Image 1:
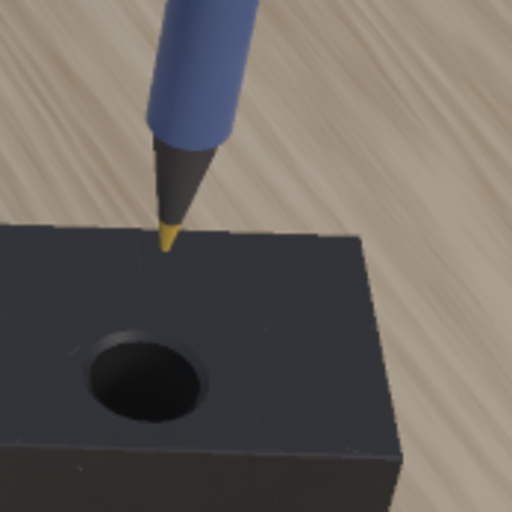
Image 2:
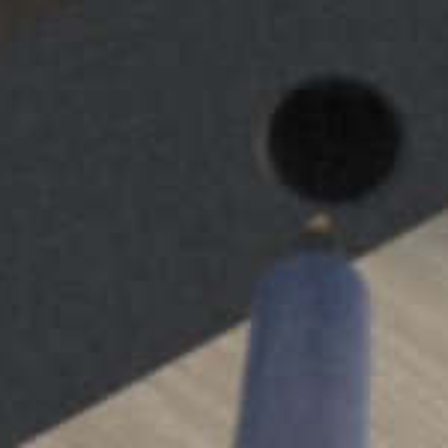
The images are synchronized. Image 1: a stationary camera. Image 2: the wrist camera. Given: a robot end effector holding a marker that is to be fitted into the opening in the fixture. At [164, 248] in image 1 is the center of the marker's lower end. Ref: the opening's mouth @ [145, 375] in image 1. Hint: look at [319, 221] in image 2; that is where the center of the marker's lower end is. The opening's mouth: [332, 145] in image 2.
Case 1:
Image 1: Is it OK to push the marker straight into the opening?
Yes. It's lined up and straight, so push it straight in.
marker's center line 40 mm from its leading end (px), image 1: [206, 33]
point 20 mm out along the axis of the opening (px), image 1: [164, 279]
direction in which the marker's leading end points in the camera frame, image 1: [-0.02, 0.71, 0.70]
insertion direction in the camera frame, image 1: [-0.02, 0.71, 0.70]
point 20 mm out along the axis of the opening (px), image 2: [328, 202]
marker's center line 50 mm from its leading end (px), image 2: [303, 418]
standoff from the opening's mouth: 26 mm
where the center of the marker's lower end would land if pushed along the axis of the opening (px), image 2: [326, 145]
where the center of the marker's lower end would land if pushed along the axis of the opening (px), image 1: [140, 373]
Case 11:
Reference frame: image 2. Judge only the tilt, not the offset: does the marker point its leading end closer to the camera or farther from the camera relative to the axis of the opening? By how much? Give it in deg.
0°
